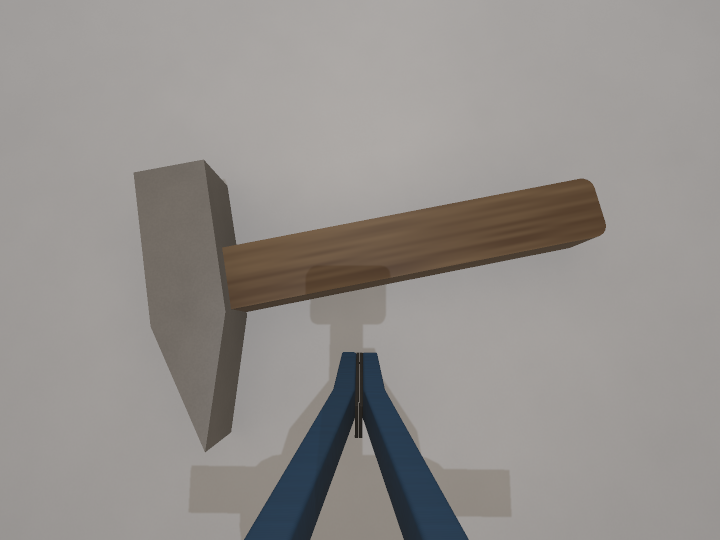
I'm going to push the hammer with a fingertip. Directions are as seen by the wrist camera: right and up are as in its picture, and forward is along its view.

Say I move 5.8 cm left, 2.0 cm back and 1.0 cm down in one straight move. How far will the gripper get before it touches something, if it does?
About 5.1 cm

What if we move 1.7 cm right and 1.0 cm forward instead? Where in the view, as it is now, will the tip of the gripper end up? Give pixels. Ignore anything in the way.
[397, 361]
